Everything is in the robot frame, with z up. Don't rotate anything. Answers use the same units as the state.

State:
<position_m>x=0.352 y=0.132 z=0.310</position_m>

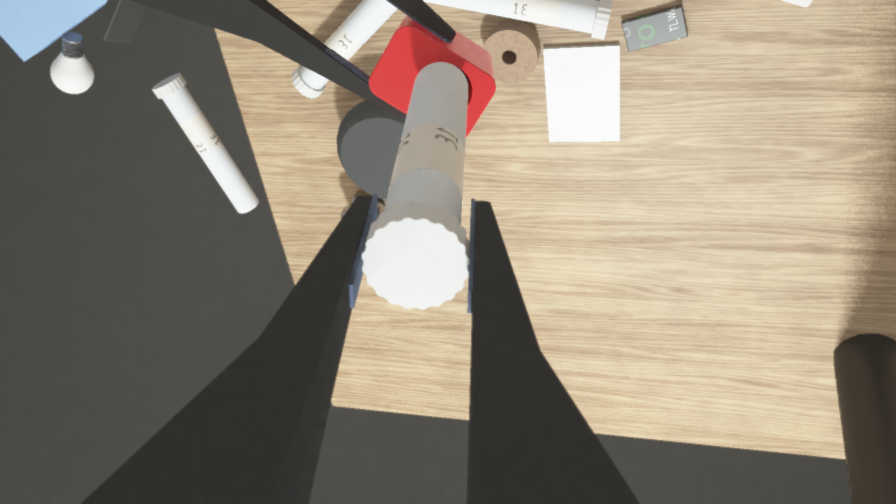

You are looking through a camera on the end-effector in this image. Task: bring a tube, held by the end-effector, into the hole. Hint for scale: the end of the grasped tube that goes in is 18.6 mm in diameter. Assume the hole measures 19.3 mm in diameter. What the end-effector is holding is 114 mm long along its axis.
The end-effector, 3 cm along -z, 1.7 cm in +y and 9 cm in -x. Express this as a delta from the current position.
x=-0.090 y=0.017 z=-0.030
